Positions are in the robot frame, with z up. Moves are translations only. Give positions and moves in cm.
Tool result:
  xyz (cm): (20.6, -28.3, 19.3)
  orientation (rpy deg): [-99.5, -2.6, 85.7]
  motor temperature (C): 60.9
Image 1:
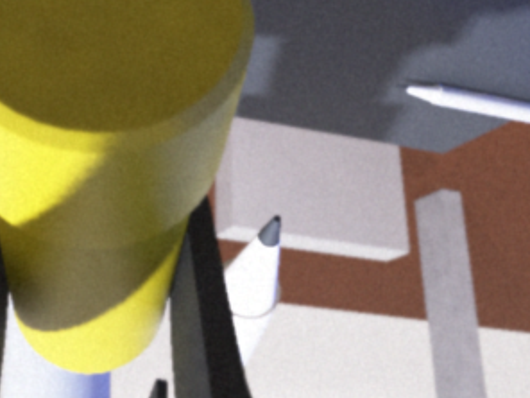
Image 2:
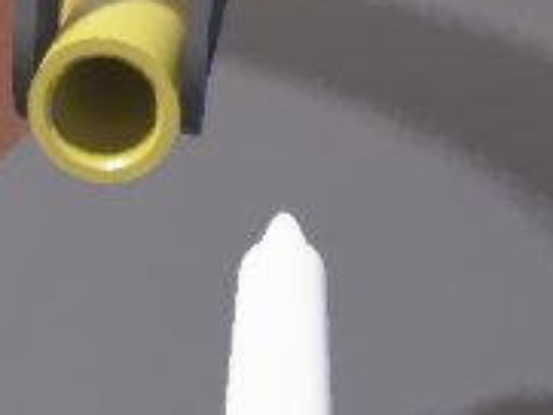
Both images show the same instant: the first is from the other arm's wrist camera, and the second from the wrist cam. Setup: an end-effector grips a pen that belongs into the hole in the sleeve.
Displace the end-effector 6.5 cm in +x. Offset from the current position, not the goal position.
(6.5, 0.0, 0.0)

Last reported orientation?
[-99.5, -2.6, 85.7]
